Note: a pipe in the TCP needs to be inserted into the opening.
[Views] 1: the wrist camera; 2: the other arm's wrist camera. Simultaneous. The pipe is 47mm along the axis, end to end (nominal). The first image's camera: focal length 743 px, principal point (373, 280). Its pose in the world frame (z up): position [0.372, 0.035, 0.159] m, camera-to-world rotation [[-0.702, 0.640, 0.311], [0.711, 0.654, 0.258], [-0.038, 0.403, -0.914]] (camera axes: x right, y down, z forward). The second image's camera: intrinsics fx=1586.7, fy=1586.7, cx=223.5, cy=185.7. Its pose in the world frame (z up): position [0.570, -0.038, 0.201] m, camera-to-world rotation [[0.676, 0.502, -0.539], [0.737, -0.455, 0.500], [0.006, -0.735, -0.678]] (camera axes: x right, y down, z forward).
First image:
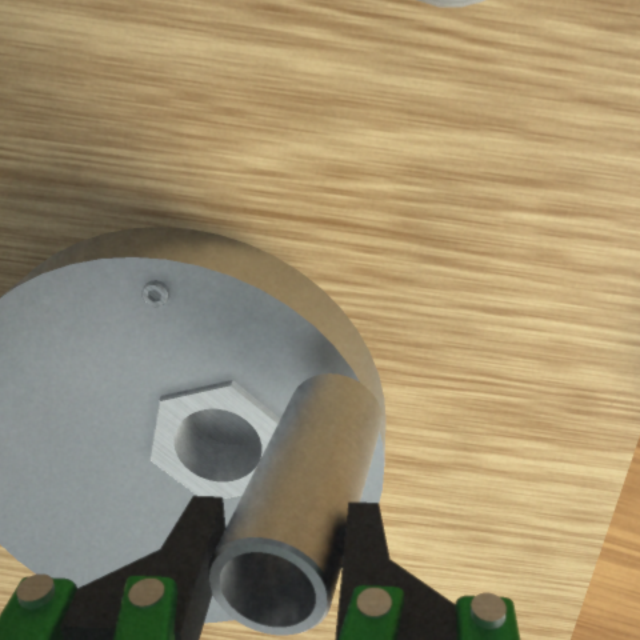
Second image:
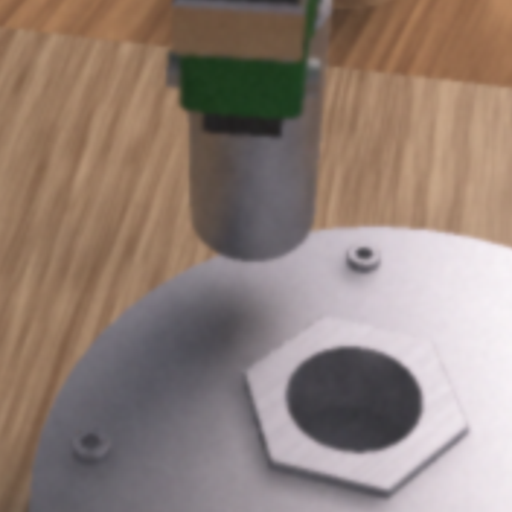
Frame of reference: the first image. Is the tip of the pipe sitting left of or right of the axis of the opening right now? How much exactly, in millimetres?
22.7 mm right
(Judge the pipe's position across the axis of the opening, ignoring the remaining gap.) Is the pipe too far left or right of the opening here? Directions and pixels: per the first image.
right
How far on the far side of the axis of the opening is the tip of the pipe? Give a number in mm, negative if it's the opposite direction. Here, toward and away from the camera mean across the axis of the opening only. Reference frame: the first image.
-23.1
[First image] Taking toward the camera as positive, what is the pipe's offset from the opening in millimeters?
23.1 mm
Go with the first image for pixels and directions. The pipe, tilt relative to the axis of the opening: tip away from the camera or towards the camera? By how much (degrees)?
2° towards
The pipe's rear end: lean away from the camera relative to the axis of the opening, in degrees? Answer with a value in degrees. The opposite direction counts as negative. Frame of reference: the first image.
2
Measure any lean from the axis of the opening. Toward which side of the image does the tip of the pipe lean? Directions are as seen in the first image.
Right
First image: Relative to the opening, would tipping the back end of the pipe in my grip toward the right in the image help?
Yes
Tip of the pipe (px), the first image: (335, 414)
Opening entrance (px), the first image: (217, 446)
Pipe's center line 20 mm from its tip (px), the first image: (311, 476)
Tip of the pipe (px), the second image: (252, 212)
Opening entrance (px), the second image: (354, 398)
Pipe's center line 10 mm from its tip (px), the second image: (253, 170)
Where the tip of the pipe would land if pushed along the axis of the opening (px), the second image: (251, 257)
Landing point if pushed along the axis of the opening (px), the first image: (339, 388)
